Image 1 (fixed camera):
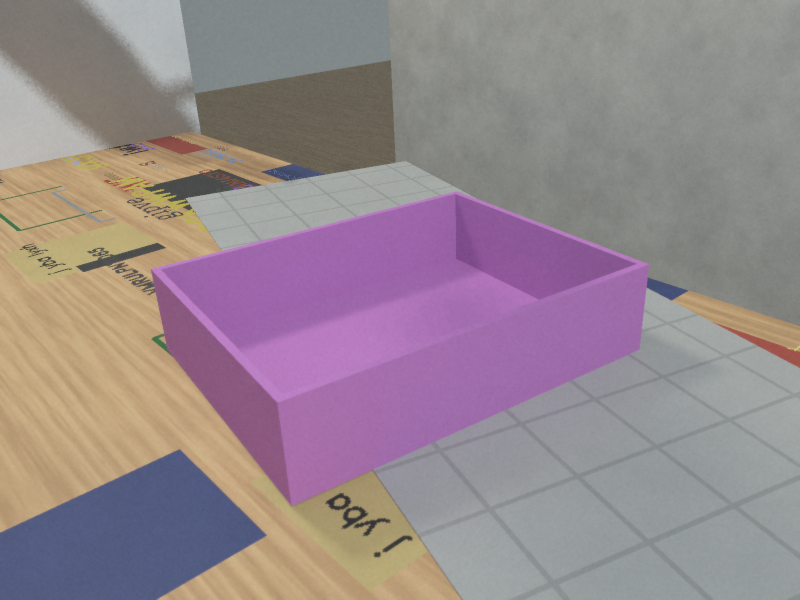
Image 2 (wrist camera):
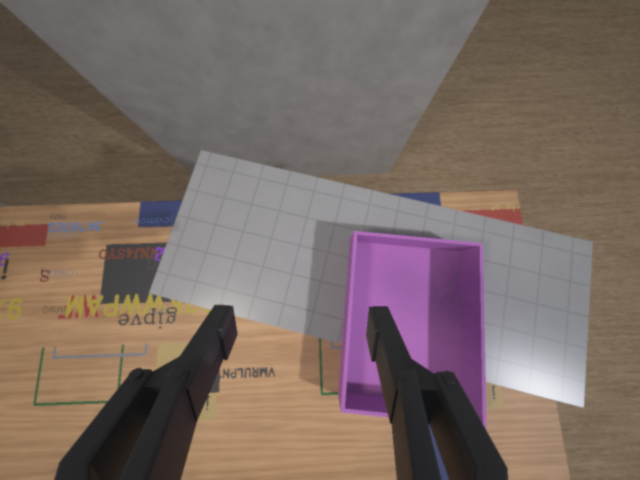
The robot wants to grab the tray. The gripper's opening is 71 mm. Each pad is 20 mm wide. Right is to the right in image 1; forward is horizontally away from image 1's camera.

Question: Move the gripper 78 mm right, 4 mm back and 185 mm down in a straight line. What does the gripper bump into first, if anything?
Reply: Nothing
